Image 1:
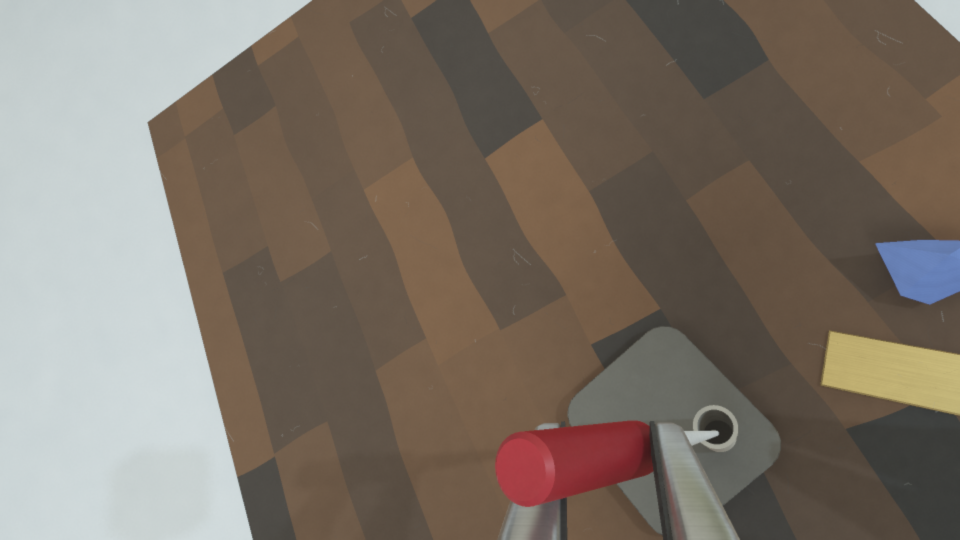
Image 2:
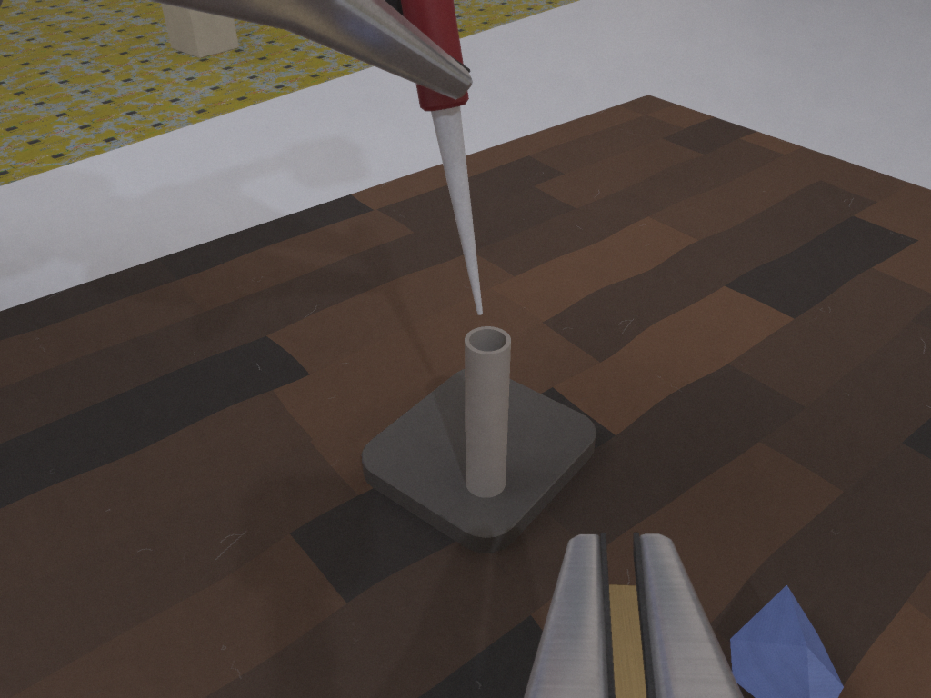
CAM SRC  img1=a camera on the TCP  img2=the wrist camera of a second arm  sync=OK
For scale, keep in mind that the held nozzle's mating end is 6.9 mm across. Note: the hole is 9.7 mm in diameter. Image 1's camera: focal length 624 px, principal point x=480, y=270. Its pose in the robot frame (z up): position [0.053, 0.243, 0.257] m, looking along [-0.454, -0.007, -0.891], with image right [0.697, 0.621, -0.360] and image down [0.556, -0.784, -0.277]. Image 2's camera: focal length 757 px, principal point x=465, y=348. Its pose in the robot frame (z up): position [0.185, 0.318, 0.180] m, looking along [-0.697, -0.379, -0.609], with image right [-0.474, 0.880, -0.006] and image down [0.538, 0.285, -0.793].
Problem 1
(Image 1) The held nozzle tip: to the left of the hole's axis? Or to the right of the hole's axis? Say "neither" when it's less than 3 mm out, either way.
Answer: neither
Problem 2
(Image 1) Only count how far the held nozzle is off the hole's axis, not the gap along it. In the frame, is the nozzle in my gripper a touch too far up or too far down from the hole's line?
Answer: down
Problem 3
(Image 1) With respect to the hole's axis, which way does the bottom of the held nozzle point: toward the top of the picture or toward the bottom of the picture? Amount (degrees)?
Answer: up, 5.4°
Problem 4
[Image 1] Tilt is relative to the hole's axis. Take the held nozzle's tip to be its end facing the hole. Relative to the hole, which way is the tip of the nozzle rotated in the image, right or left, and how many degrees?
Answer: Right, 17.2 degrees
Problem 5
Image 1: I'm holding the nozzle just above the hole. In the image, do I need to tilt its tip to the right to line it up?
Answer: No
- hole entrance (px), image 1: x=715, y=426
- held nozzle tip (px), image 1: x=716, y=433
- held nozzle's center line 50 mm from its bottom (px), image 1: x=638, y=447
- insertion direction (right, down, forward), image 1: [0.36, 0.28, 0.89]
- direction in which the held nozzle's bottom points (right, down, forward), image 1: [0.62, 0.14, 0.77]
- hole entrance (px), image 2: x=487, y=339
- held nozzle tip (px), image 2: x=480, y=314
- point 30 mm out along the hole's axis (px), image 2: x=489, y=238
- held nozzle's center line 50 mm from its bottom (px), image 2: x=445, y=109
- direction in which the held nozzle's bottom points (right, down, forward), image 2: [0.16, 0.92, 0.37]
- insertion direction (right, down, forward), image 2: [0.01, 0.79, 0.61]
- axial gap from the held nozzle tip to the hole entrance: 0.9 cm
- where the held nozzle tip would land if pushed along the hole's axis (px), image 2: x=479, y=341
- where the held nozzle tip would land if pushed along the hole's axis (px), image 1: x=716, y=434
